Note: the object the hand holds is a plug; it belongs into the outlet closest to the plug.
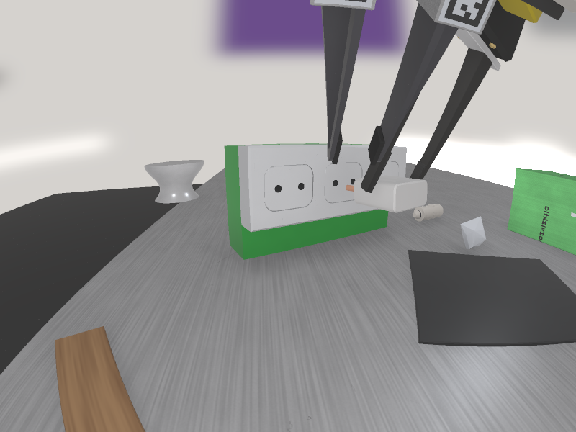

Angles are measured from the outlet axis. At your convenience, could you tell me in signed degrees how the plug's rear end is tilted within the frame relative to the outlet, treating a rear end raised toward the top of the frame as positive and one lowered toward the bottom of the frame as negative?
+2°
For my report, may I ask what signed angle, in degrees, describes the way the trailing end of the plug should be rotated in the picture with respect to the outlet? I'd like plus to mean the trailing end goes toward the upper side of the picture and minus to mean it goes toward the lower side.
-2°
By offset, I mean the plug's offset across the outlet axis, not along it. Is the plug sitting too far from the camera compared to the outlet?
Yes
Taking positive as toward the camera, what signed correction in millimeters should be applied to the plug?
+2.2 mm
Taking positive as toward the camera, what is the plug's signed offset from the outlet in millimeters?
-2.2 mm
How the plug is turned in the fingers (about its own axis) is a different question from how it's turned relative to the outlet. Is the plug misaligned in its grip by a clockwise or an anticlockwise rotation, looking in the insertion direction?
Anticlockwise
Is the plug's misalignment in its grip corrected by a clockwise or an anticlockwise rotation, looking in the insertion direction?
Clockwise
